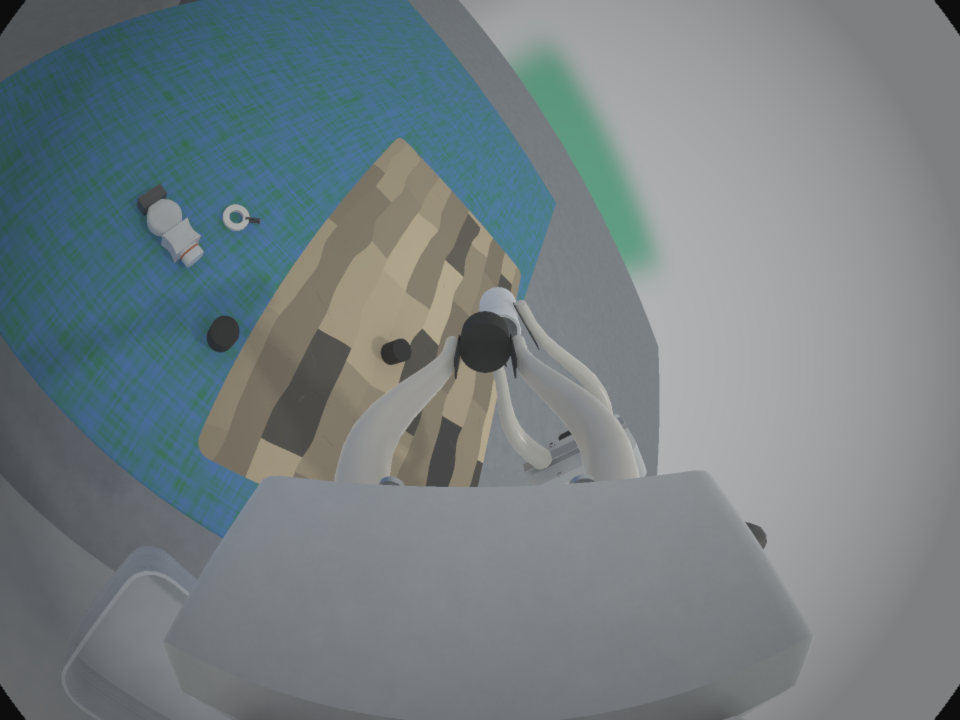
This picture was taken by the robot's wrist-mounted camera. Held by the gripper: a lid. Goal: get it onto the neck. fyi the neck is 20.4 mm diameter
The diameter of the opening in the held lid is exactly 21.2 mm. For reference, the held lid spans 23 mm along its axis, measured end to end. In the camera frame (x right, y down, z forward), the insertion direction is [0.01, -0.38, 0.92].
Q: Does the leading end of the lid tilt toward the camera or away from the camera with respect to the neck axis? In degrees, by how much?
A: 0°
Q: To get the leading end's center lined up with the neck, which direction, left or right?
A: Right
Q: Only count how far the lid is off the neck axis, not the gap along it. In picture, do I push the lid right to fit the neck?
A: Yes
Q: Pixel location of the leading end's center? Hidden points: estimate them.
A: (485, 333)
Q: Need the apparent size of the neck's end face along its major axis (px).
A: 36 px
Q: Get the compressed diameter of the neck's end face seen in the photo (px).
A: 34 px
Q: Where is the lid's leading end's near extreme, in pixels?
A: (482, 311)
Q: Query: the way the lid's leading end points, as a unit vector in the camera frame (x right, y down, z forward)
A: [0.01, -0.38, 0.92]
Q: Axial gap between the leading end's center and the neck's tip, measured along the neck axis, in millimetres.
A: 4 mm
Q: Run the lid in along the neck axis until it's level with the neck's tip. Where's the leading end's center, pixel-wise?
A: (485, 331)
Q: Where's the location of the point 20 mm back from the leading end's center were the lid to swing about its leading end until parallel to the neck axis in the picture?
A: (485, 346)
